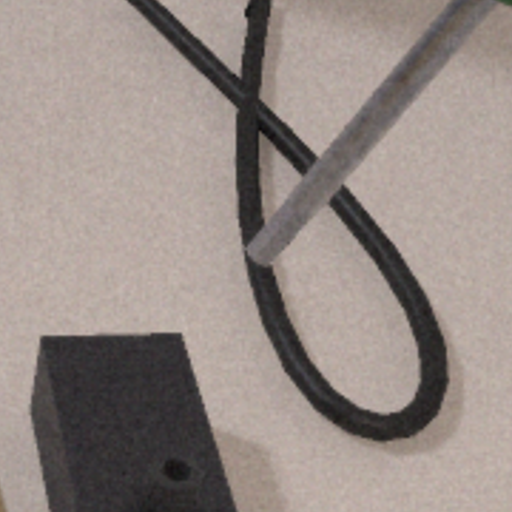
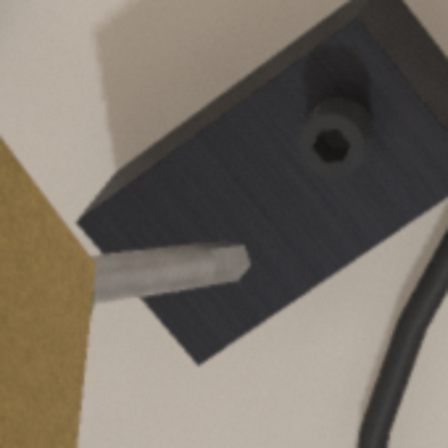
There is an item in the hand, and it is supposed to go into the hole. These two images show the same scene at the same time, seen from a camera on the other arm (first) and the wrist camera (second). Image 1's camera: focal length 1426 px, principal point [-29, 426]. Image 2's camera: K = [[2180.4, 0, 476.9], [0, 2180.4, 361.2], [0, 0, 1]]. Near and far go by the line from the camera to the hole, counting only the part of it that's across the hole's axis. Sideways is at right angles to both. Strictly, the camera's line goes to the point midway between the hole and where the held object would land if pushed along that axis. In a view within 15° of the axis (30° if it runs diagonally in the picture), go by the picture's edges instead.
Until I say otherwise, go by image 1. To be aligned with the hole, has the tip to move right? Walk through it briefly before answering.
Tip at [258, 256], hole at [176, 469]
Gap along the axis ≈ 43.2 mm
Pushed straight in, it lands at [198, 469]
Its miss has a component of 20.9 px right
Scale that way ≈ 6.48 px/mm
Offset = 20.9 / 6.48 = 3.2 mm
Answer: no

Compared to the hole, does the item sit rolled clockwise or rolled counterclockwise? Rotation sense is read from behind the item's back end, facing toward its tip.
clockwise

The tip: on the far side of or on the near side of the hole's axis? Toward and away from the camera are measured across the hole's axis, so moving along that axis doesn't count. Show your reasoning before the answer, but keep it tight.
Image 1: tip at [258, 256], hole at [176, 469]
Image 2: tip at [232, 260], hole at [331, 146]
Let g be the gap along the axis, d the offset away from image 1's camera, and s the offset to the right in image 1
s ≈ 3.2 mm
In image 1 it looks 30.6 mm out along the axis: 0.69 g + 0.73 d - 0.01 s = 30.6
In image 2 it looks -3.2 mm across the axis (right is positive): -0.73 d - 0.68 s = -3.2
Solving: g = 42.9 mm, d = 1.4 mm
Answer: far side

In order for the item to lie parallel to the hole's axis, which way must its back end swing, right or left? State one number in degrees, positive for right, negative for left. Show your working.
Tip at [258, 256]
30 mm back along its center line: [400, 89]
If it were straight, that would be at [313, 61]
The difference has a component of 91.5 px right
At about 8.54 px/mm, that's 91.5 / 8.54 = 10.7 mm
Its back end leans asin(10.7 / 30) = 21° that way, so its tip points left
Answer: -21
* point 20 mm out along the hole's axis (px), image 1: [200, 379]
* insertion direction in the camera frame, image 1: [-0.07, 0.68, 0.73]
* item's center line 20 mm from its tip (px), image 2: [156, 271]
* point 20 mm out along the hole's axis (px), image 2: [297, 205]
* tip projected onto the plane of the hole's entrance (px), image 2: [314, 124]
